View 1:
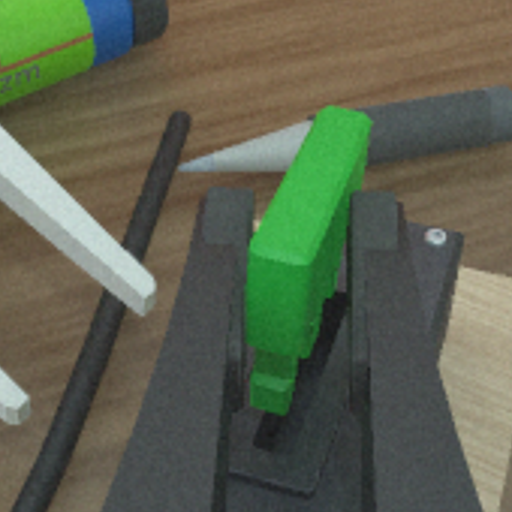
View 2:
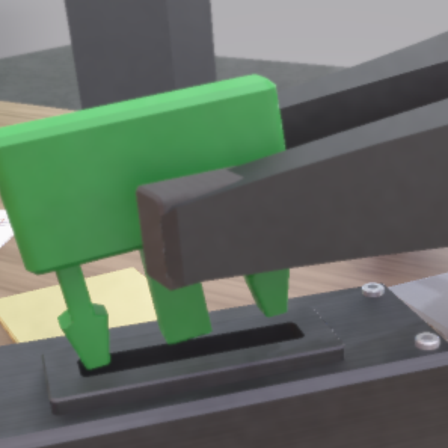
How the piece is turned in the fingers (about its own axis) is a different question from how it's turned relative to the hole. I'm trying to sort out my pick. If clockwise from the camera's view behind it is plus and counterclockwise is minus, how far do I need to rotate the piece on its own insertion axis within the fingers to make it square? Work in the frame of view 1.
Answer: -15°
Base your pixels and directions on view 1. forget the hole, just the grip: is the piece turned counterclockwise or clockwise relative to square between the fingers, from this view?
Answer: clockwise
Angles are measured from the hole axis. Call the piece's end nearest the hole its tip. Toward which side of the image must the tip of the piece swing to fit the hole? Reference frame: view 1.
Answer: Right
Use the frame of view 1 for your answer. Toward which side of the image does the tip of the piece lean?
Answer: Left
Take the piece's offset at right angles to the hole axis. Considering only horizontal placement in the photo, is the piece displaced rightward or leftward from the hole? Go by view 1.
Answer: It's displaced leftward.
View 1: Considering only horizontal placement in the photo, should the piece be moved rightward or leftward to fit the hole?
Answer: It should be moved rightward.
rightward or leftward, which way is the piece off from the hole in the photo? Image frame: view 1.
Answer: leftward
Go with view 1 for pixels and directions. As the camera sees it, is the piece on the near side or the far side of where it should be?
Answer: the far side
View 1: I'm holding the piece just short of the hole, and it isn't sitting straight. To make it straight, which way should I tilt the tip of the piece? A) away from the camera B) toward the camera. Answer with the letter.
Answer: A
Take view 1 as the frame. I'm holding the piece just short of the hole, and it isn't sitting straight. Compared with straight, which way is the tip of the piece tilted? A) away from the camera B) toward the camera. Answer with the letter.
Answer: B
